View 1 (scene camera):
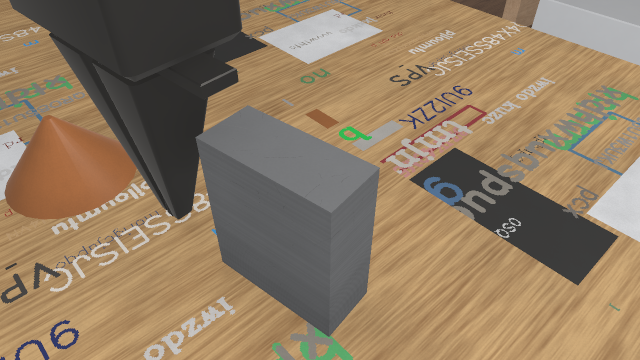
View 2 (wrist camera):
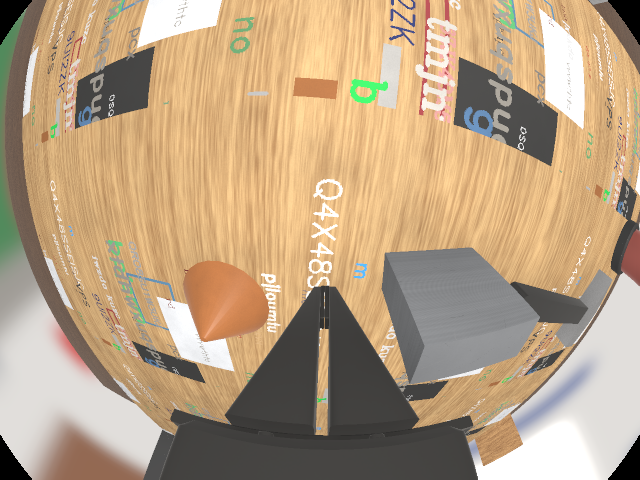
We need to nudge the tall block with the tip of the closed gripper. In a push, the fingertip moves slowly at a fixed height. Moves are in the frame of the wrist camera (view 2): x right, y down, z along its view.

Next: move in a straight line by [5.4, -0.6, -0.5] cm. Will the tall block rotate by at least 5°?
No.

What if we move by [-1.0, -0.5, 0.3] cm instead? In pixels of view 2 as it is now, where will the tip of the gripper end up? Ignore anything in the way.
[310, 283]

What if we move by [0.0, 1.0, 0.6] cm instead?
[324, 302]

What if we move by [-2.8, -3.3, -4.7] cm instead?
[268, 242]

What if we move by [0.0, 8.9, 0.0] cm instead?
[324, 396]
